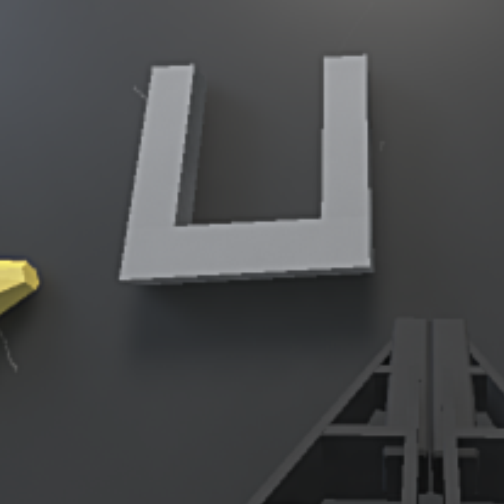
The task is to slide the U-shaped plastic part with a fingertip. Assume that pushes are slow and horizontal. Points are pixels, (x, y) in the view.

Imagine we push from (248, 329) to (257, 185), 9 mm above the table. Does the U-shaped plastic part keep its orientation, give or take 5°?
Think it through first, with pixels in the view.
In the view, it goes mostly up.
The center of mass is at (256, 185).
The push's line passes through the center of mass.
Pushing up, through the center of mass, slides it with almost no turn.
Answer: Yes
